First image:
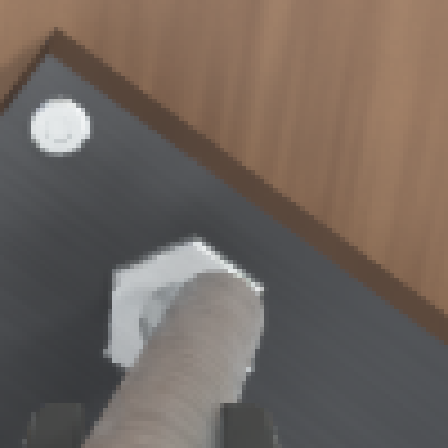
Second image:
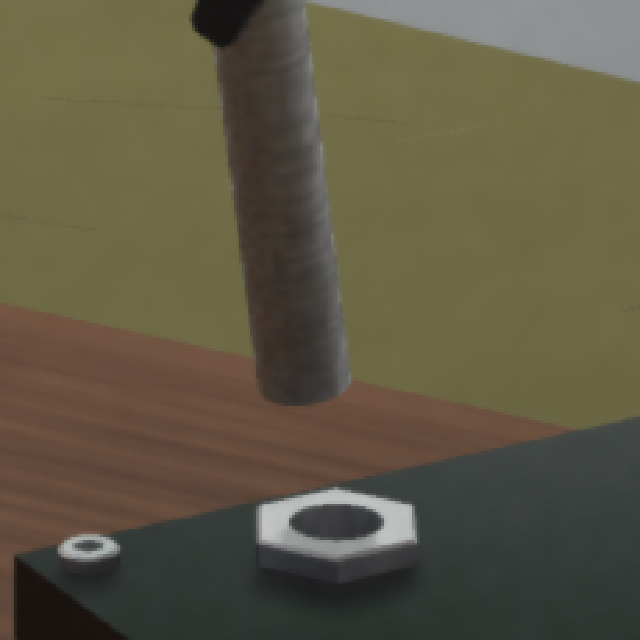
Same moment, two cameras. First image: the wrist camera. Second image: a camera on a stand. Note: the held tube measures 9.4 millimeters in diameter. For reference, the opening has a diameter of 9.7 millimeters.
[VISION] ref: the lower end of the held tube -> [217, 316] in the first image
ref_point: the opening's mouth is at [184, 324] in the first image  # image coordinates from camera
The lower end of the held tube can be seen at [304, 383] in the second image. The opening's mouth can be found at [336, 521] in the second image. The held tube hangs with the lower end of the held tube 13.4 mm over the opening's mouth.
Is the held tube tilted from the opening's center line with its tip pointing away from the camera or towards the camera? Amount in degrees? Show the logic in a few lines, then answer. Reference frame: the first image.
Tip at [217, 316]
30 mm back along its center line: [178, 398]
If it were straight, that would be at [236, 421]
The difference has a component of 29.3 px towards the camera
At about 11.45 px/mm, that's 29.3 / 11.45 = 2.6 mm
Its tail end leans asin(2.6 / 30) = 5° that way, so its tip points away from the camera
Final answer: Away, 5°
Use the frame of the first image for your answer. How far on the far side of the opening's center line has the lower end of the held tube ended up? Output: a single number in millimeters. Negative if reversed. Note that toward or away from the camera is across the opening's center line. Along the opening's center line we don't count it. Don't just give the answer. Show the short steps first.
The first image: tip at [217, 316], opening at [184, 324]
The second image: tip at [304, 383], opening at [336, 521]
Let g be the gap along the axis, d the offset away from the first image's camera, and s the offset to the right in the first image
s ≈ 3.5 mm
In the first image it looks -0.4 mm out along the axis: 0.3 g + 0.95 d - 0.03 s = -0.4
In the second image it looks 14.1 mm out along the axis: 0.92 g - 0.09 d + 0.38 s = 14.1
Solving: g = 13.4 mm, d = -4.6 mm
Final answer: -4.6
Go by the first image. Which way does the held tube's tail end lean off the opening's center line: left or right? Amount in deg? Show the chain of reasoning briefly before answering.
Tip at [217, 316]
30 mm back along its center line: [178, 398]
If it were straight, that would be at [236, 421]
The difference has a component of 54.0 px left
At about 12.13 px/mm, that's 54.0 / 12.13 = 4.5 mm
Its tail end leans asin(4.5 / 30) = 9° that way, so its tip points right
Final answer: Left, 9°
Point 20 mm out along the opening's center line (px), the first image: [191, 385]
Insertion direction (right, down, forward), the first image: [0.00, -0.24, 0.97]
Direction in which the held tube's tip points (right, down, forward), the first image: [0.16, -0.18, 0.97]
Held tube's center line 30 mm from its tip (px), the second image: [270, 119]
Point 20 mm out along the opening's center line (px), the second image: [339, 339]
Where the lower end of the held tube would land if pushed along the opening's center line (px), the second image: [303, 504]
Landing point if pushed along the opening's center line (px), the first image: [210, 280]
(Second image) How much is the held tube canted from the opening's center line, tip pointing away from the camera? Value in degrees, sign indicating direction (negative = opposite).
7
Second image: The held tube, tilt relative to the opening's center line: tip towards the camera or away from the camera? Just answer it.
Away
